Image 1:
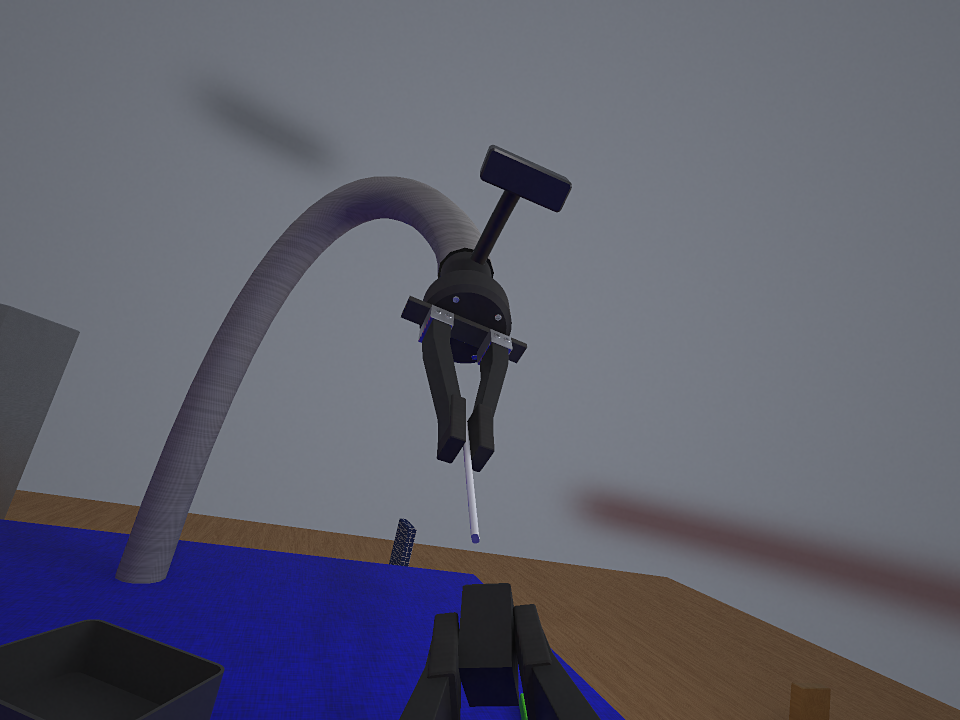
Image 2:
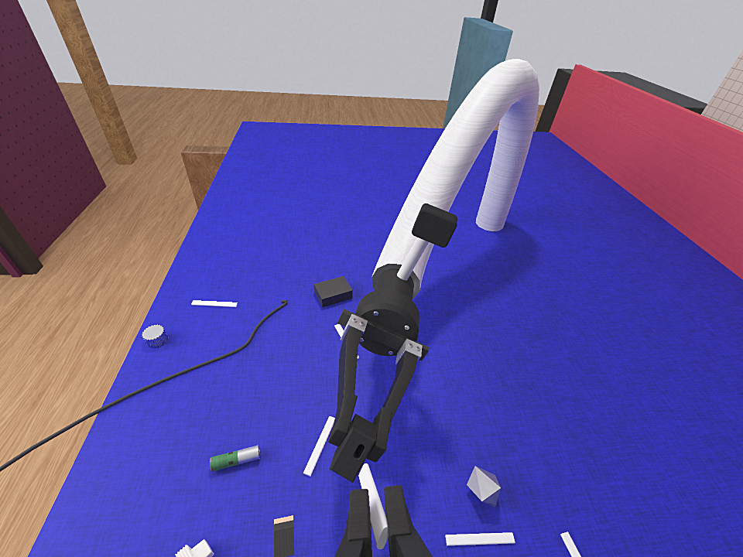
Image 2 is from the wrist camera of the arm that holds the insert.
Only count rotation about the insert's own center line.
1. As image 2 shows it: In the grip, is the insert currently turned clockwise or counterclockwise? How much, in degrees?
Clockwise, 32 deg
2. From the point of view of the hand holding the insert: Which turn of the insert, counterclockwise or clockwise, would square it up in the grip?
Counterclockwise
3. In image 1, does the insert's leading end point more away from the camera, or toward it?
Toward
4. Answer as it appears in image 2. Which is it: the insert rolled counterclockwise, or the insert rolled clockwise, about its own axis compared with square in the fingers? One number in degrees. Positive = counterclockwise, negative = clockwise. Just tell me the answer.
-32
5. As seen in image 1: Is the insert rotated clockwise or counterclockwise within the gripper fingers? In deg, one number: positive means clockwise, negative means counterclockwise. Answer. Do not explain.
-32
